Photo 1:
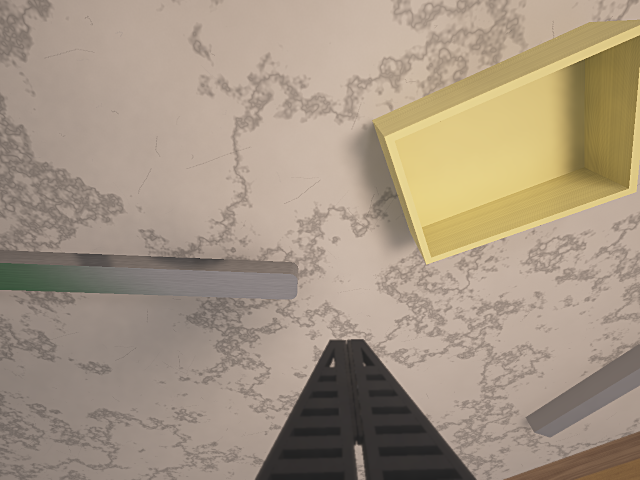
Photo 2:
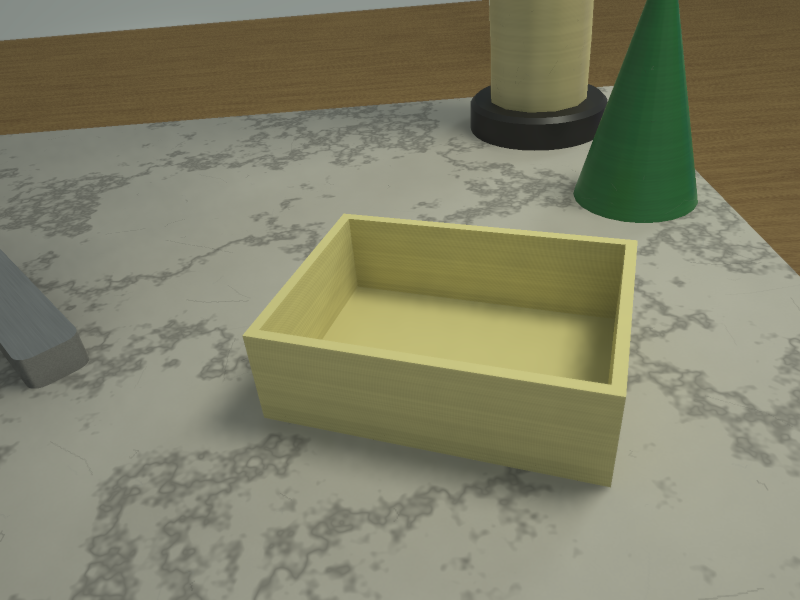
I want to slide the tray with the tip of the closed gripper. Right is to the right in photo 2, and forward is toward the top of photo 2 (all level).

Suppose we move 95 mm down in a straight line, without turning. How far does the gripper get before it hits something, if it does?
All the way
